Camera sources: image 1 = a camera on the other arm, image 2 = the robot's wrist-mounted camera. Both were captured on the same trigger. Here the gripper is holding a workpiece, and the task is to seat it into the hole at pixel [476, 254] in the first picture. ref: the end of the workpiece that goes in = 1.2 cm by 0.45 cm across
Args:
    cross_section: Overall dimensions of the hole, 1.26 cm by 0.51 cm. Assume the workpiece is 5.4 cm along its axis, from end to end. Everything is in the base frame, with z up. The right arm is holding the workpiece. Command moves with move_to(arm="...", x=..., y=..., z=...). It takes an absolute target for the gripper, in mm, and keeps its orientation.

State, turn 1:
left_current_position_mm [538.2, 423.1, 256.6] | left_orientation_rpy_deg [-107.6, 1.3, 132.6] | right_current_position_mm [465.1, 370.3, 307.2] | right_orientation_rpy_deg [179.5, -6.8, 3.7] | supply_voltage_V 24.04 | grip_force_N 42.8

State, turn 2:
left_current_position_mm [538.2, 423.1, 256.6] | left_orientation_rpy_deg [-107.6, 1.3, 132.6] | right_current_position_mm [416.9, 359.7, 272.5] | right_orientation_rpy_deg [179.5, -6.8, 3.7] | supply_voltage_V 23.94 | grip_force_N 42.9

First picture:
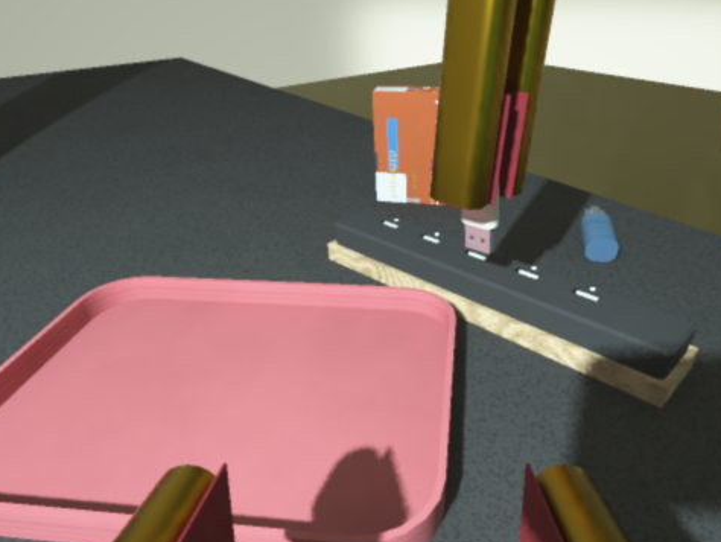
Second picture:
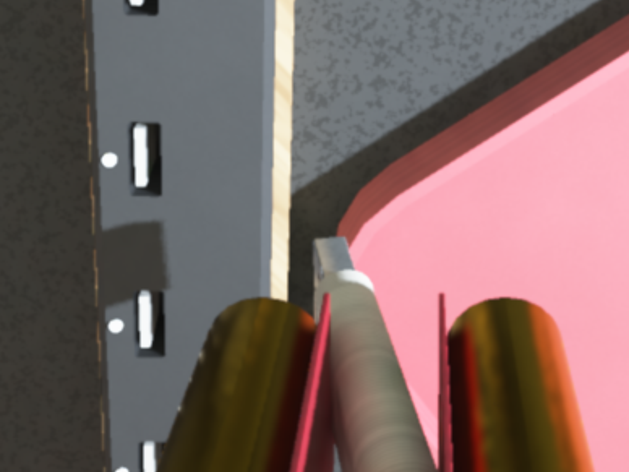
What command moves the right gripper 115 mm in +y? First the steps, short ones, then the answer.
Now at [416.9, 359.7, 272.5]
Move by [0.0, 115.0, 0.0]
x: 416.9 + 0.0 = 416.9
y: 359.7 + 115.0 = 474.7
z: 272.5 + 0.0 = 272.5
Answer: move_to(arm="right", x=416.9, y=474.7, z=272.5)
